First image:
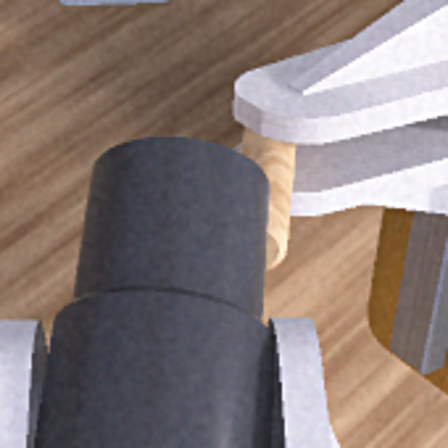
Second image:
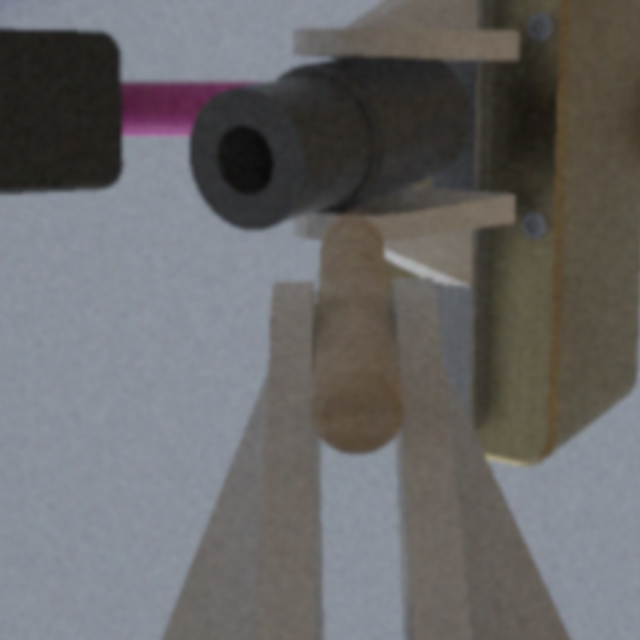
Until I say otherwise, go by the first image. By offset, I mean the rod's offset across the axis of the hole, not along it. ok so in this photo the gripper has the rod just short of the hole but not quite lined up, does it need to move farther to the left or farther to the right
farther to the left

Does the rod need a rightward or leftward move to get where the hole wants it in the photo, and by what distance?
Leftward, 9 mm

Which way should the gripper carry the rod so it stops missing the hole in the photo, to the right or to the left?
It should carry it to the left.

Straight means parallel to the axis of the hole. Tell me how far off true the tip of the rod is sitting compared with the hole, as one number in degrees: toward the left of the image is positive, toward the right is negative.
3°

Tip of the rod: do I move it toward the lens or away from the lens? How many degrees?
Away from the lens, 32°

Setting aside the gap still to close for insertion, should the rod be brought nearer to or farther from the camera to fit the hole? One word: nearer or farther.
nearer

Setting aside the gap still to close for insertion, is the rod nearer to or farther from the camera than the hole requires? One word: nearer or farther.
farther
